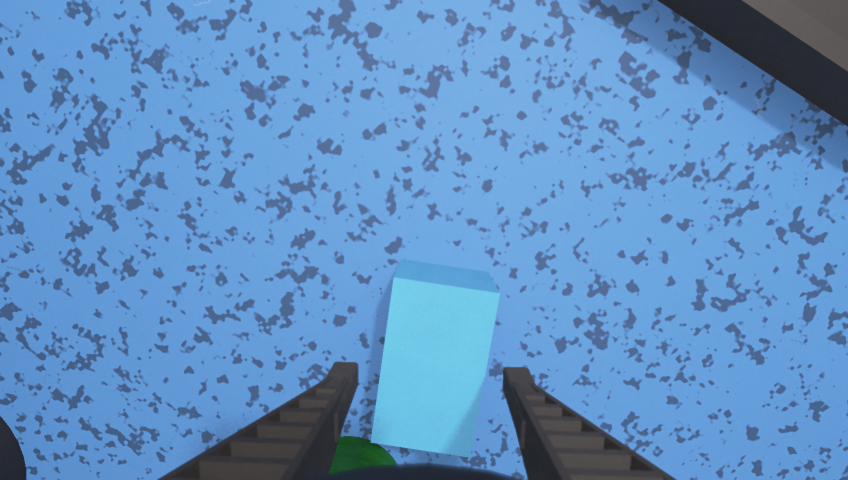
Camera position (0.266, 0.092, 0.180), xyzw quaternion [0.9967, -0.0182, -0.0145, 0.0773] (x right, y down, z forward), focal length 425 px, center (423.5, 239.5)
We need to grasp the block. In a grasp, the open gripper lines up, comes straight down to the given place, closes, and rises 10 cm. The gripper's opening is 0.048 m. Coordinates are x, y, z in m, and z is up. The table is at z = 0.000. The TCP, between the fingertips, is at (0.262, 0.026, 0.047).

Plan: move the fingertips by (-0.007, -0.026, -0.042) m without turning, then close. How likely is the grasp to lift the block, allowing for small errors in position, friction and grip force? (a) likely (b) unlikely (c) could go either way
c
